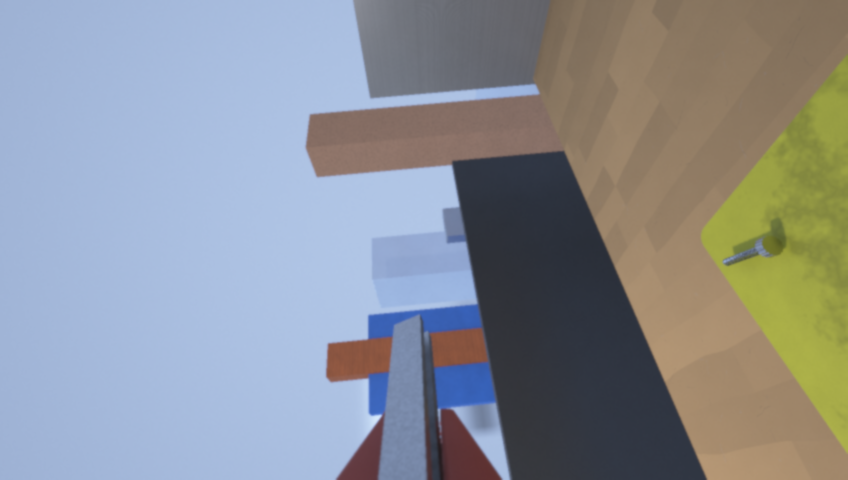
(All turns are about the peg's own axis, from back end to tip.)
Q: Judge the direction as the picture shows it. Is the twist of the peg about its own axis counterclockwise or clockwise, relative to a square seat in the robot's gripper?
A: counterclockwise

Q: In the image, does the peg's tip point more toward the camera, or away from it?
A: away

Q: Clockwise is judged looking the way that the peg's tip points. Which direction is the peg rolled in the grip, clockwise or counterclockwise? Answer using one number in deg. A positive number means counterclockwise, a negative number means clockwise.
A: +23

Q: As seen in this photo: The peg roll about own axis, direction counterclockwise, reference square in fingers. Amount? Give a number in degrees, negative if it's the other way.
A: +23

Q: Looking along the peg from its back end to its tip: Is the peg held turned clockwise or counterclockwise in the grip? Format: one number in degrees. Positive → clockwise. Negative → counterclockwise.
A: -23
